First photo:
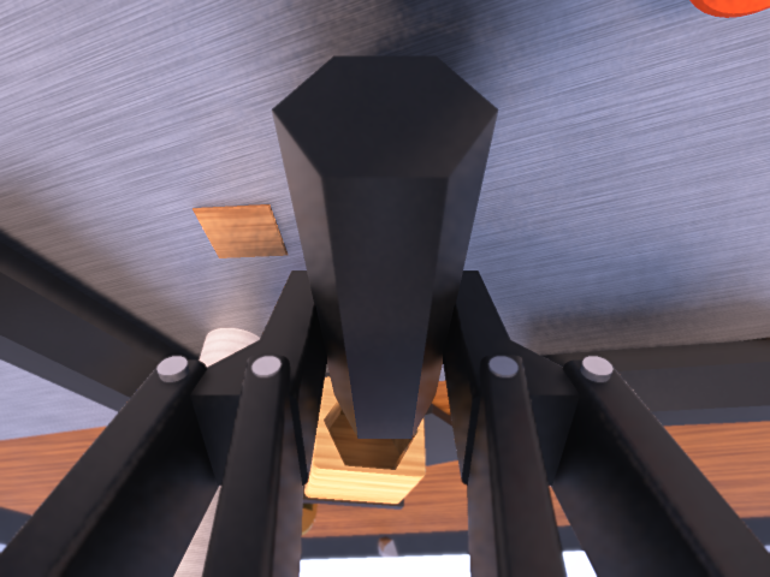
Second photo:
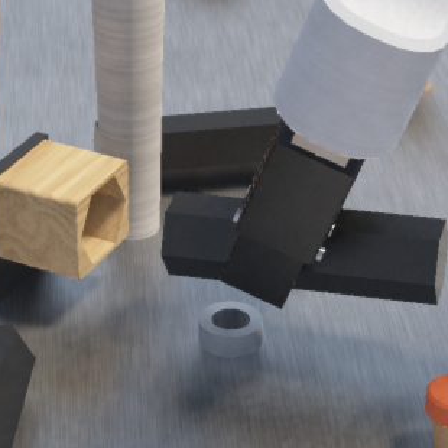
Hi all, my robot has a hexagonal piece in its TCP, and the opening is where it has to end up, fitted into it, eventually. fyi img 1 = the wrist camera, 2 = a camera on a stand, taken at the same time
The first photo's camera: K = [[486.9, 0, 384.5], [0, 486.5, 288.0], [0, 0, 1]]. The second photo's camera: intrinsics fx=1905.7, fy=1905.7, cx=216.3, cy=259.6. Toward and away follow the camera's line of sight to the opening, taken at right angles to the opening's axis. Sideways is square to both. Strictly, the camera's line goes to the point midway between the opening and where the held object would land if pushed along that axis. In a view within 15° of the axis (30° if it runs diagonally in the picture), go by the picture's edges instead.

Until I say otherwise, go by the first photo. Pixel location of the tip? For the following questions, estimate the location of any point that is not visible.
[385, 395]
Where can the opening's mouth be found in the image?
[372, 424]
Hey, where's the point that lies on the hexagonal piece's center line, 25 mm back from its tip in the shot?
[385, 354]
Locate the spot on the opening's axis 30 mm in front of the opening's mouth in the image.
[392, 385]
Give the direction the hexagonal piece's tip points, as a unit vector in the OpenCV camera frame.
[0.00, 0.57, 0.82]
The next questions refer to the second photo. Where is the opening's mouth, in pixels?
[103, 220]
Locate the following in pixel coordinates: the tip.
[172, 232]
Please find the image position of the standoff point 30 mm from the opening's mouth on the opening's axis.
[180, 240]
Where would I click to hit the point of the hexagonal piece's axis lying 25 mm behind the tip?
[243, 240]
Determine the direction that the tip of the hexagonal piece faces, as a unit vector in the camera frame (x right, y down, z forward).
[-0.97, -0.11, 0.23]
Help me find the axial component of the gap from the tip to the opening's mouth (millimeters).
26
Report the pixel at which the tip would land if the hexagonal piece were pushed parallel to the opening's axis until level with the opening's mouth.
[105, 214]
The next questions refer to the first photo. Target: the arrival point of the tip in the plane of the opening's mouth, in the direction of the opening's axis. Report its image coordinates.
[368, 428]
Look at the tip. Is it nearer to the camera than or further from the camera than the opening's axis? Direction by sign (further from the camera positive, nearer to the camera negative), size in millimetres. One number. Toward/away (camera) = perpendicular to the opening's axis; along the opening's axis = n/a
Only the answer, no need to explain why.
-2
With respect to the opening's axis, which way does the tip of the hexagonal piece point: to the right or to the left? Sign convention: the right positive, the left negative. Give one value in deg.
10
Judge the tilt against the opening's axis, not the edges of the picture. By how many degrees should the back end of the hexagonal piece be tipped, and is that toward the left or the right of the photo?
10°, toward the right.
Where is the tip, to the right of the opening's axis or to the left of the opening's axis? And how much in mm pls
1 mm left
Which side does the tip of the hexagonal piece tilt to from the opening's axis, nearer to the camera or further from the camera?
further
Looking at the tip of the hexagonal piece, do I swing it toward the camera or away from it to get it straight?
Toward
